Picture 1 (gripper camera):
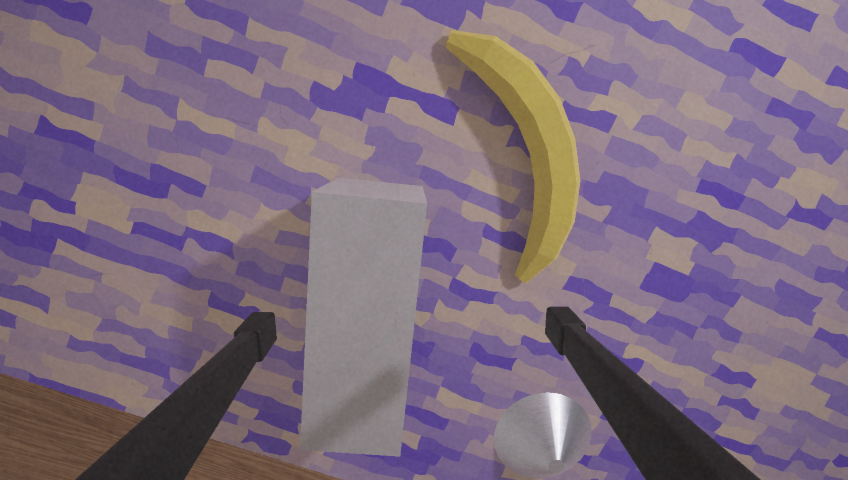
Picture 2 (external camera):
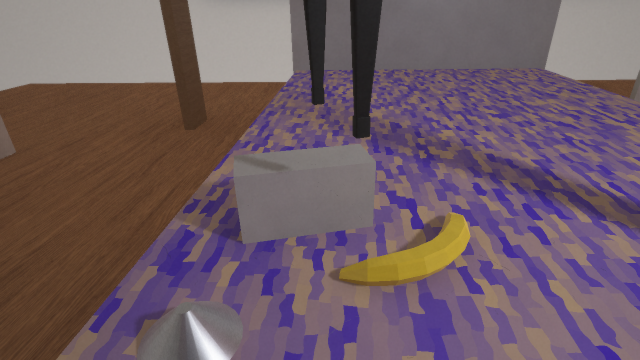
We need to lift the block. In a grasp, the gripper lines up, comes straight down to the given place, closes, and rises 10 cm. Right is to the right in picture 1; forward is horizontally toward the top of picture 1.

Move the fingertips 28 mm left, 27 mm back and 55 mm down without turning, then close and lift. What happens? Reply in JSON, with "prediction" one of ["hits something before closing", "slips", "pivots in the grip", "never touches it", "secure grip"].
{"prediction": "secure grip"}
